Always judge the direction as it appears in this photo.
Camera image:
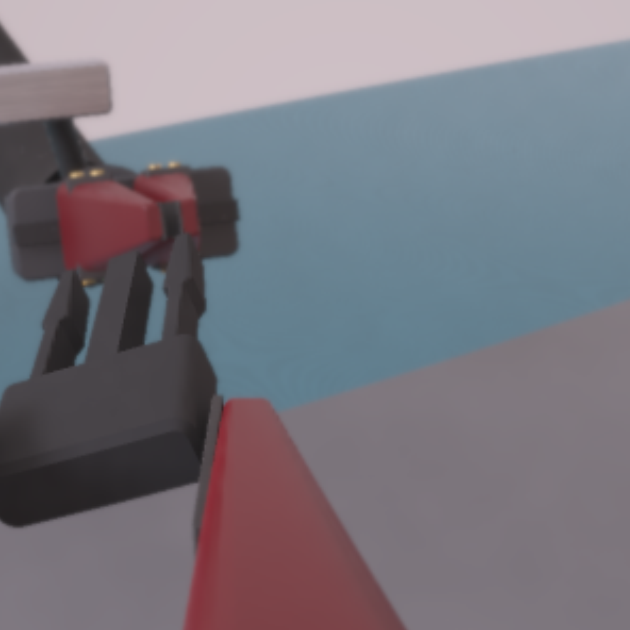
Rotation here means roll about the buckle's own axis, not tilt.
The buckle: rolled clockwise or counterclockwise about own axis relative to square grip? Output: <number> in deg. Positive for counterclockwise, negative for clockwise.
+18
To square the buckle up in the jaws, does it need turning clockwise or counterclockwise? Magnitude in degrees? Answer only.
clockwise, 18 degrees
